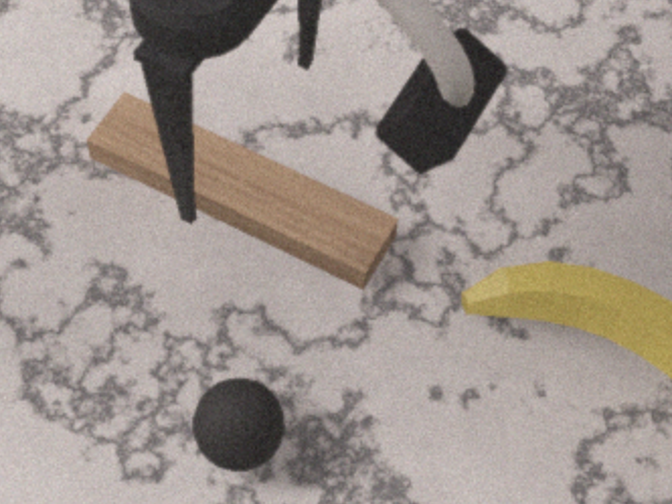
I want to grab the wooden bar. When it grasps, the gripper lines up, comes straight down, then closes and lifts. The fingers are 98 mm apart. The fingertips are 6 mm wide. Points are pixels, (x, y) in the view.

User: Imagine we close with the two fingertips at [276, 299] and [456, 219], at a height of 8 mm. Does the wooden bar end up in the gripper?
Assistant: No.
